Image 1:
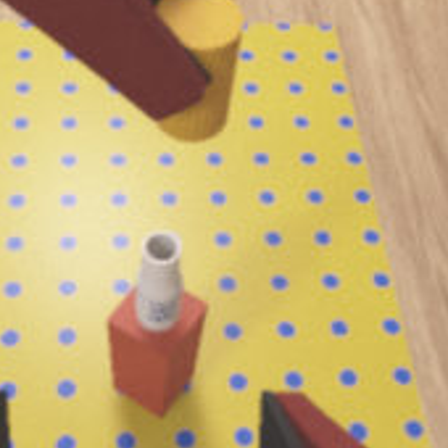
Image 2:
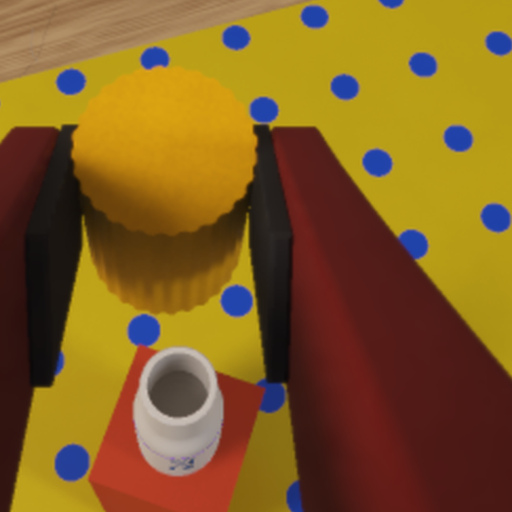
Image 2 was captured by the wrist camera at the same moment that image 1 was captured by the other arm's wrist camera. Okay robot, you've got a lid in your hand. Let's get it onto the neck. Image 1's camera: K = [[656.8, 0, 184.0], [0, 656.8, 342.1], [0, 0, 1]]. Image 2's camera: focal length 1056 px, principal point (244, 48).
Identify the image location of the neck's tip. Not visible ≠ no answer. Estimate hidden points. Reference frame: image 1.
(161, 247)
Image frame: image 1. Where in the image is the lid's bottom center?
(190, 113)
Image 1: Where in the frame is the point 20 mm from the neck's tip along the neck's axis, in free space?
(163, 215)
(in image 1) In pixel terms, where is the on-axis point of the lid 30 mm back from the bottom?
(199, 22)
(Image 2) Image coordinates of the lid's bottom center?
(166, 239)
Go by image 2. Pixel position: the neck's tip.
(178, 384)
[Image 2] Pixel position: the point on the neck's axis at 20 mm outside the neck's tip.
(178, 360)
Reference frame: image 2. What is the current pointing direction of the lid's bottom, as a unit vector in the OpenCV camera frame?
[-0.06, 0.50, 0.87]
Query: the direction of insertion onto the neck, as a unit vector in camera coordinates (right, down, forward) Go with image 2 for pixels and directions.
[-0.05, 0.49, 0.87]
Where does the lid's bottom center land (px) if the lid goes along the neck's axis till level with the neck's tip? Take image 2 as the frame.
(170, 356)
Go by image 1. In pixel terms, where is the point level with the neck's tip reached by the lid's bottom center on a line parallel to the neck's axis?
(177, 246)
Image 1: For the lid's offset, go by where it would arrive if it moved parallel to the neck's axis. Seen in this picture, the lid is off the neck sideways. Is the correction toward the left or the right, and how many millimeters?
Toward the left, 5.8 mm
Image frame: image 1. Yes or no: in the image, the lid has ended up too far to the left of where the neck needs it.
No
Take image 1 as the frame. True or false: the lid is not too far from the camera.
False
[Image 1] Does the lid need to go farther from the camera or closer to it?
Closer to the camera, by 0.7 mm.
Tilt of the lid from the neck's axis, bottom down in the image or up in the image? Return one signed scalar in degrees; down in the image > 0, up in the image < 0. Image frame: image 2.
0
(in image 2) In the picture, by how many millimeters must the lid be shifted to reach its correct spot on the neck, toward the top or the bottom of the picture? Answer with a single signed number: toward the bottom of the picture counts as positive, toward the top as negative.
+5.6 mm
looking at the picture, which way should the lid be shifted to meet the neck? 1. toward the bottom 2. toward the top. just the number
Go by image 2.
1
